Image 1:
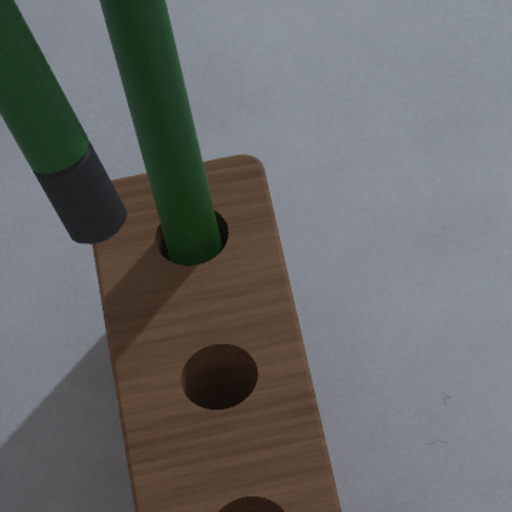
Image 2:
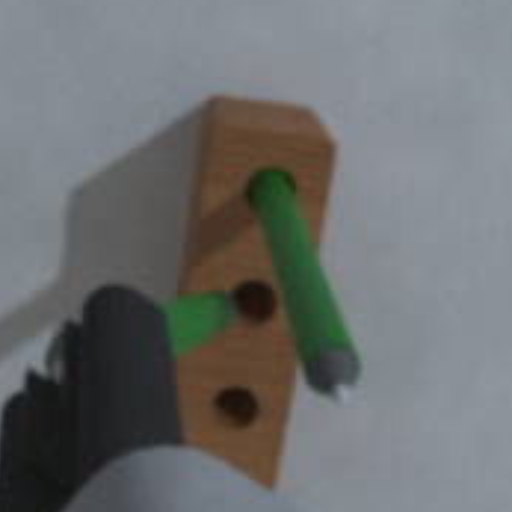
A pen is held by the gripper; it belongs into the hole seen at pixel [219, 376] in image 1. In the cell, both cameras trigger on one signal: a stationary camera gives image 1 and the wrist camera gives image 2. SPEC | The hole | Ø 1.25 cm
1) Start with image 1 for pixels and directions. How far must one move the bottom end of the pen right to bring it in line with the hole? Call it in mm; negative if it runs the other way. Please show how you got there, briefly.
Leading end at [100, 227], hole at [219, 376]
Gap along the axis ≈ 33.5 mm
Pushed straight in, it lands at [139, 347]
Its miss has a component of 68.9 px left
Scale that way ≈ 6.23 px/mm
Offset = 68.9 / 6.23 = 11.1 mm
So: 11.1
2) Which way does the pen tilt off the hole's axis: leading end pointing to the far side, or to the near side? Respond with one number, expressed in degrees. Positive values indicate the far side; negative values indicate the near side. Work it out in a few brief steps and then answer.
Leading end at [100, 227]
30 mm back along its center line: [13, 69]
If it were straight, that would be at [59, 97]
The difference has a component of 47.1 px to the far side
At about 5.56 px/mm, that's 47.1 / 5.56 = 8.5 mm
Its rear end leans asin(8.5 / 30) = 16° that way, so its leading end points to the near side
So: -16
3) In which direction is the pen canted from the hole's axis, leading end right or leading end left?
Right
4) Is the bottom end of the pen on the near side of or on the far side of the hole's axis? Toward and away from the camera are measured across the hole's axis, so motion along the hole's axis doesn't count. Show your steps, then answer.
Image 1: leading end at [100, 227], hole at [219, 376]
Image 2: leading end at [216, 309], hole at [253, 303]
Let g be the gap along the axis, d the offset away from image 1's camera, and s the offset to the right in image 1
s ≈ -11.1 mm
In image 1 it looks 25.7 mm out along the axis: 0.53 g + 0.85 d + 0.03 s = 25.7
In image 2 it looks -0.2 mm out along the axis: 0.34 g - 0.91 d + 0.25 s = -0.2
Solving: g = 33.6 mm, d = 9.7 mm
So: Far side
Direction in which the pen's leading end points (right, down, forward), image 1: [0.27, 0.68, 0.68]
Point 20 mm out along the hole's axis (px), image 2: [259, 331]
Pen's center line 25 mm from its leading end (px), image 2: [203, 315]
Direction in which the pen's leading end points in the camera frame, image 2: [0.21, -0.03, 0.98]
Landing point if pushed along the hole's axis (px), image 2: [210, 263]
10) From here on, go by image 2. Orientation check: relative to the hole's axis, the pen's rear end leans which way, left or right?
Left
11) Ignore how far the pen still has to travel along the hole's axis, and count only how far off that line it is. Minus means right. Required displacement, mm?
-8.6 mm
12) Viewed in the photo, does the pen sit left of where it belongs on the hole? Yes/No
Yes
